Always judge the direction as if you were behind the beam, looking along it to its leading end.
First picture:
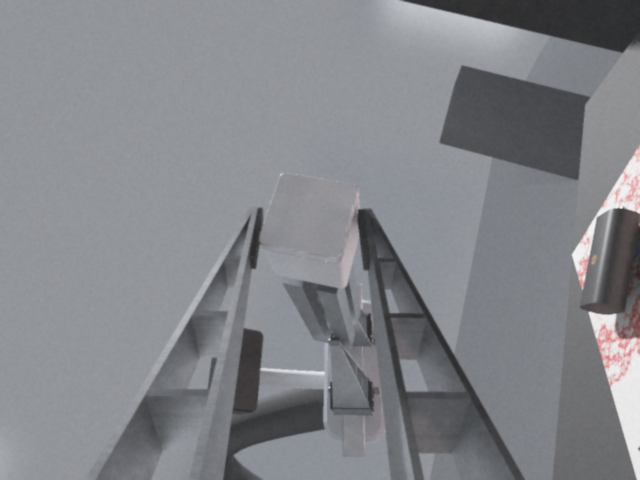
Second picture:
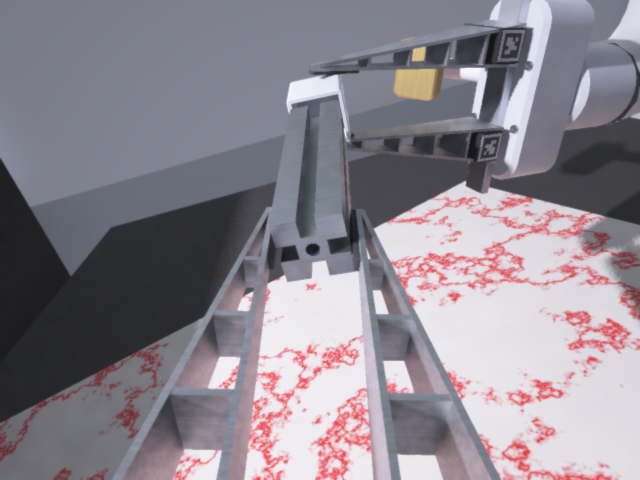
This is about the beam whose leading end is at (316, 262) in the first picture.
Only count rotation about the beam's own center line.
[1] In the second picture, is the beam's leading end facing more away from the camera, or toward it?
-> Away
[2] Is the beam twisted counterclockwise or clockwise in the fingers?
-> Counterclockwise
